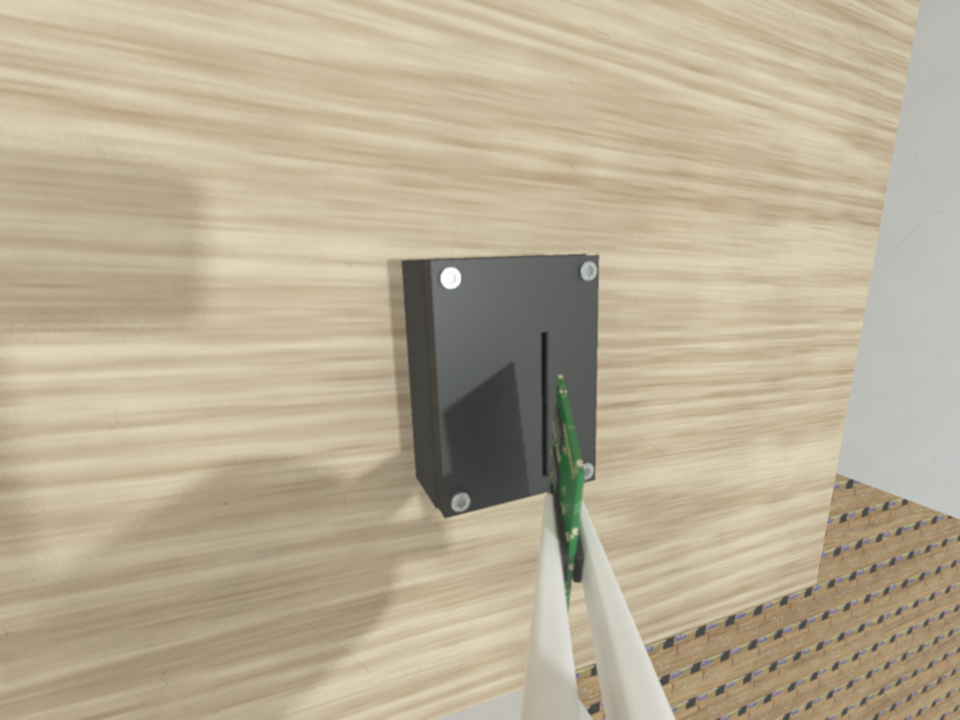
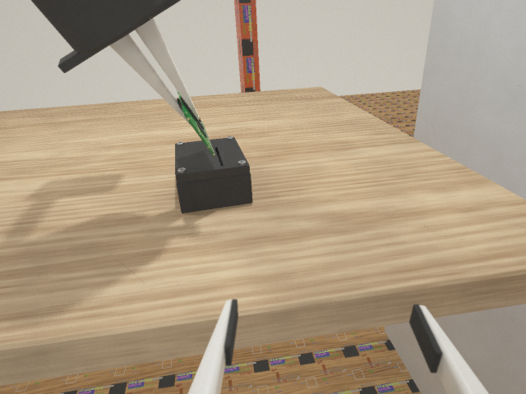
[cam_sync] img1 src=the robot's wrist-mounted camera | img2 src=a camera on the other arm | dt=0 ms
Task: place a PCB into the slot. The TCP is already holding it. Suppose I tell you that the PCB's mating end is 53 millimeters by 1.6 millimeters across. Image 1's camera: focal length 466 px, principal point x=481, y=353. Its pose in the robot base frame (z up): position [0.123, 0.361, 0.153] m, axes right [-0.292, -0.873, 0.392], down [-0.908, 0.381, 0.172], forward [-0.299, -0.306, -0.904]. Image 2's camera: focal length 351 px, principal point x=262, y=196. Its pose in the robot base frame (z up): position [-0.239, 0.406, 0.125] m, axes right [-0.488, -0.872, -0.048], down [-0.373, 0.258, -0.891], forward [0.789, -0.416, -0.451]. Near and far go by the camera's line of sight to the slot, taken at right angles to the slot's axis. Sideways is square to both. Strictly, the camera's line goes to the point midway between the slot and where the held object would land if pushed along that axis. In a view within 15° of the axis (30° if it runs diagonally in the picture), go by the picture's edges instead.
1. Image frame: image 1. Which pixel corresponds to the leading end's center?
x=553, y=447
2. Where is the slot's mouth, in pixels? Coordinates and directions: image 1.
x=545, y=407
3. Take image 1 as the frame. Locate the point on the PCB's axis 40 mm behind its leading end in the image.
x=569, y=550
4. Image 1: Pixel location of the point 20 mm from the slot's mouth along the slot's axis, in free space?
x=577, y=424
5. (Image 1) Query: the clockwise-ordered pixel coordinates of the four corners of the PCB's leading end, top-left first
x=556, y=375, x=562, y=376, x=551, y=507, x=546, y=507
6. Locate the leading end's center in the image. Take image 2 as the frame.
x=208, y=139
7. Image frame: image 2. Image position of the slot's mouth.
x=218, y=155
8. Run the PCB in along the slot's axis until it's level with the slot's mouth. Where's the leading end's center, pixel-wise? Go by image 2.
x=211, y=159
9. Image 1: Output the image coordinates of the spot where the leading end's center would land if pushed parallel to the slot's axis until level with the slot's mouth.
x=526, y=428
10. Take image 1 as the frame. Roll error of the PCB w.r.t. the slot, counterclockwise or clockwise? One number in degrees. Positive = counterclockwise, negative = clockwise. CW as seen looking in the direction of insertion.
1
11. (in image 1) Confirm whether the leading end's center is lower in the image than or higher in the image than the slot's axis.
lower
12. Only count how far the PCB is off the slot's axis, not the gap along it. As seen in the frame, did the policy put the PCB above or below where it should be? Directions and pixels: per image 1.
Below
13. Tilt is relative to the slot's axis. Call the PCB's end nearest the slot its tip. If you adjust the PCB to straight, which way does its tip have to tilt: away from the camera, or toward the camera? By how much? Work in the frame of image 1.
Toward the camera, 13 degrees
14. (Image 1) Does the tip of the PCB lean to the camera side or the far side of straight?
It leans to the far side, by 13°.
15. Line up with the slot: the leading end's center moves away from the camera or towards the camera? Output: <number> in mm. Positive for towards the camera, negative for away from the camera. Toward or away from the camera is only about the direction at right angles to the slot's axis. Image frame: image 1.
-2.3
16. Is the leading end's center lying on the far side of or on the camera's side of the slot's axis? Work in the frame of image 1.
camera's side
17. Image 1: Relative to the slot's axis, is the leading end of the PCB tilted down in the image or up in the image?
up
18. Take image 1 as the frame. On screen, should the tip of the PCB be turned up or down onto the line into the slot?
down
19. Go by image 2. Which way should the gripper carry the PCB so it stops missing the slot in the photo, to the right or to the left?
It should carry it to the right.
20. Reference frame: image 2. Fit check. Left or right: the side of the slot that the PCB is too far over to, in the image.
Left
